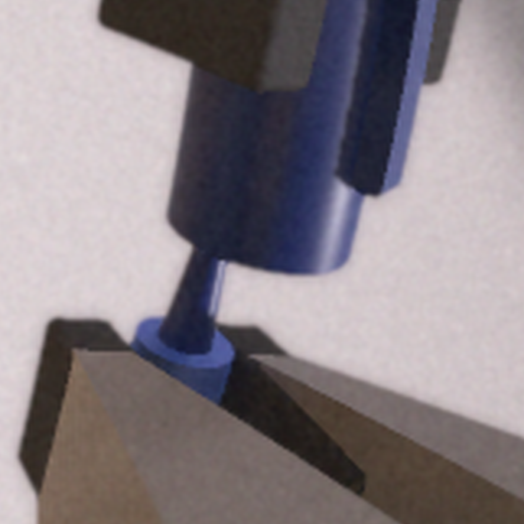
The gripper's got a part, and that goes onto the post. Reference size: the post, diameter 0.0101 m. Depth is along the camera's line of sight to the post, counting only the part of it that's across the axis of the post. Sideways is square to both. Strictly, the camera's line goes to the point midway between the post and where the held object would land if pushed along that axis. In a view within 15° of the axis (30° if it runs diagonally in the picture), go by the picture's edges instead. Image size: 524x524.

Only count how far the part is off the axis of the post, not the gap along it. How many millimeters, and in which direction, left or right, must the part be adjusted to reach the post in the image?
3.5 mm, left

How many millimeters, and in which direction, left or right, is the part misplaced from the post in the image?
3.5 mm, right

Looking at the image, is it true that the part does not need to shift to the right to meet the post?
Yes

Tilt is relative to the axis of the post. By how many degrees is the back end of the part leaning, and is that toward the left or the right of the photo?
2.8°, toward the left.

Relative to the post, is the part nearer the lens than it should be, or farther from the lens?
Nearer

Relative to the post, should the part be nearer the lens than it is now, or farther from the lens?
Farther
